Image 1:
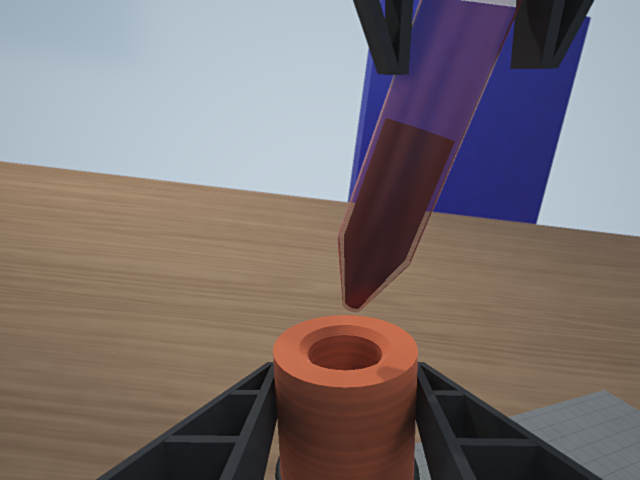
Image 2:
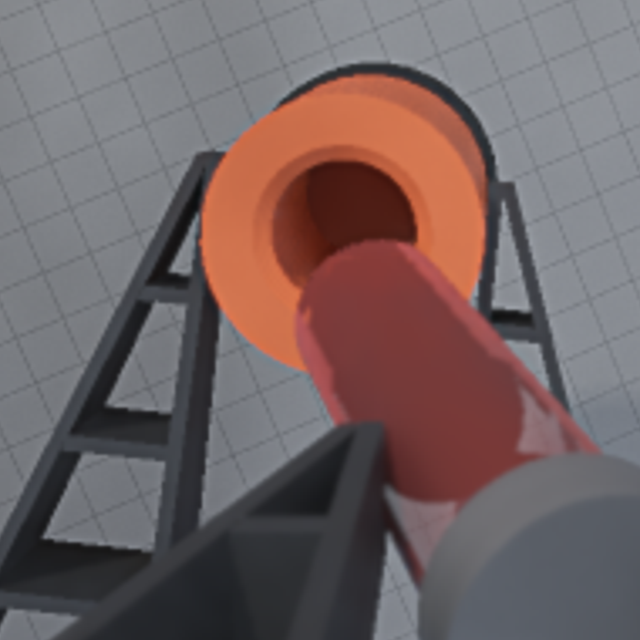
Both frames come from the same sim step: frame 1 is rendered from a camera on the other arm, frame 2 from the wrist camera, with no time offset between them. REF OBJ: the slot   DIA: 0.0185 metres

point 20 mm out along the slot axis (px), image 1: (343, 268)
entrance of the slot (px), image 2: (342, 235)
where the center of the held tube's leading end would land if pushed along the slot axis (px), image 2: (353, 254)
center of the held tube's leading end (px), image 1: (351, 307)
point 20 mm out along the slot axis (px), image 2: (320, 267)
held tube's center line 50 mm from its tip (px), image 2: (471, 462)
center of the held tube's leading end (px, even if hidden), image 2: (343, 272)

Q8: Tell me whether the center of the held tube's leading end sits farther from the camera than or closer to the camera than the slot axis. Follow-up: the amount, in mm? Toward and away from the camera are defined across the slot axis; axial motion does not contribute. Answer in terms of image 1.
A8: closer, 2 mm

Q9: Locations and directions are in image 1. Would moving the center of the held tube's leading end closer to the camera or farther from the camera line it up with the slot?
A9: farther
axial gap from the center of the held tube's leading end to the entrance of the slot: 11 mm

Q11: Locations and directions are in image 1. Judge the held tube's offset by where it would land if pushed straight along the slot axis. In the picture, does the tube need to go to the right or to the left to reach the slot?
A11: It needs to go to the left.

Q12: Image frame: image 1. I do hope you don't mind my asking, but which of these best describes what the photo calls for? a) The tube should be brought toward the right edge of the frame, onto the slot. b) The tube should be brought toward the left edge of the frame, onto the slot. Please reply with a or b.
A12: b
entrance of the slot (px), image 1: (344, 345)
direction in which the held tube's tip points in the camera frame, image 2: [-0.30, -0.13, 0.95]
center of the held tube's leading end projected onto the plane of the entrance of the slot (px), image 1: (351, 349)

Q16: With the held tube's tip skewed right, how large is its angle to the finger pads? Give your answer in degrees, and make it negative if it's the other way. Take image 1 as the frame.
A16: -19.6
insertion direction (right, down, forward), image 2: [0.02, -0.01, 1.00]
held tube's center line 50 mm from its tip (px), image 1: (434, 92)

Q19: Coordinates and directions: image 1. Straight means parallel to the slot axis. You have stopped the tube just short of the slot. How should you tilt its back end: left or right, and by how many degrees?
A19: Left, 19.4°

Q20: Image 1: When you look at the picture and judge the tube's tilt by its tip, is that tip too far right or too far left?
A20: The tip is too far left.

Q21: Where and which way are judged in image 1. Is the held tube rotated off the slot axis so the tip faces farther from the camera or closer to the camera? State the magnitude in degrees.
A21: farther, 5.0 degrees
